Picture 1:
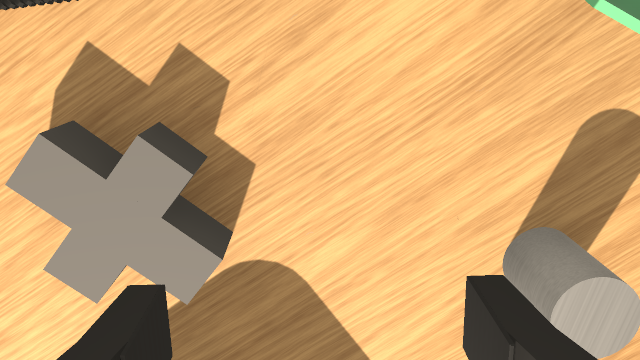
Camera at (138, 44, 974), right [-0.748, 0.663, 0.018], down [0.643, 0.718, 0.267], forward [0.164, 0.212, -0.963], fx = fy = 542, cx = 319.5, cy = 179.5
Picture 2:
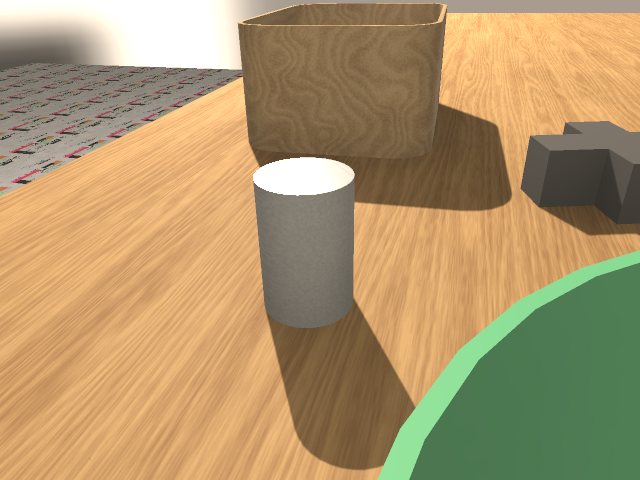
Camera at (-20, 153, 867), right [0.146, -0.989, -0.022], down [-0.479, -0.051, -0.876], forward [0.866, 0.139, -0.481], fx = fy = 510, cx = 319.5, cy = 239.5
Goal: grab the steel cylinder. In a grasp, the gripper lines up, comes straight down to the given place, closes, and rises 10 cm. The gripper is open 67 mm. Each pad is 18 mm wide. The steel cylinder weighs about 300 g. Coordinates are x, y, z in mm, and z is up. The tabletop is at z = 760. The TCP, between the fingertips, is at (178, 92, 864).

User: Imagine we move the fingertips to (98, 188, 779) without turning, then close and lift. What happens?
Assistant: A finger hits the steel cylinder on the way in.
